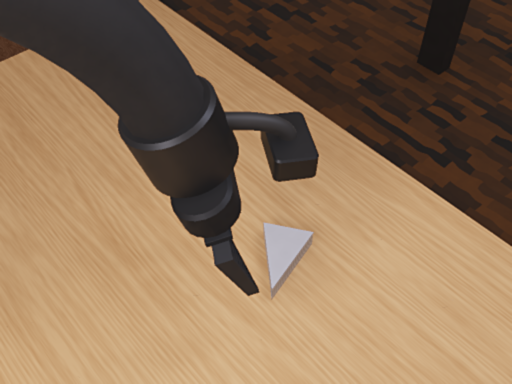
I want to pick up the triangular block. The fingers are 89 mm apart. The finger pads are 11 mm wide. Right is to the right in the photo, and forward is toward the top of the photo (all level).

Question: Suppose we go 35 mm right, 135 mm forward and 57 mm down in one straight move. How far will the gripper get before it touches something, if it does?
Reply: All the way
